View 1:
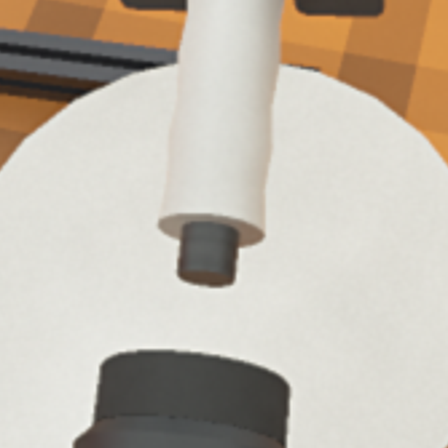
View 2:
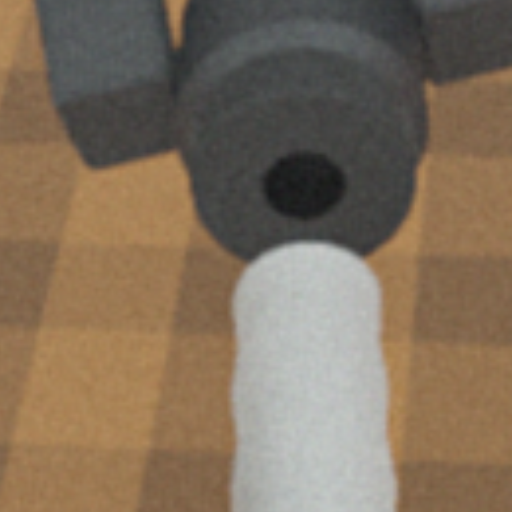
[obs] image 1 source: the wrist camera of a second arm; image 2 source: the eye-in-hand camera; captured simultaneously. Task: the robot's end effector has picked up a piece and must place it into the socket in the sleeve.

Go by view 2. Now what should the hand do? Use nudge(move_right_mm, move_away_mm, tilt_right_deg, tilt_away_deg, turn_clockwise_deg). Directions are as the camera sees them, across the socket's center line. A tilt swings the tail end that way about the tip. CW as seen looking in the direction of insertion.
nudge(0.0, 0.0, 0, 0, 0)
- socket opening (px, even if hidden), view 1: (195, 373)
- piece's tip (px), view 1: (205, 279)
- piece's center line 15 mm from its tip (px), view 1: (220, 137)
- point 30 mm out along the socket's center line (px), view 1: (226, 87)
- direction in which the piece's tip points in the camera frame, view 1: [-0.12, 0.85, -0.52]
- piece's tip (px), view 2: (306, 260)
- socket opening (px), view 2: (304, 185)
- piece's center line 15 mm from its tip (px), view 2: (310, 398)
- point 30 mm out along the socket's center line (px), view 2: (312, 457)
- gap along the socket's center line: 9.3 mm
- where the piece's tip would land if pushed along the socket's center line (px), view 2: (304, 185)
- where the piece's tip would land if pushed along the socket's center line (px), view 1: (195, 373)
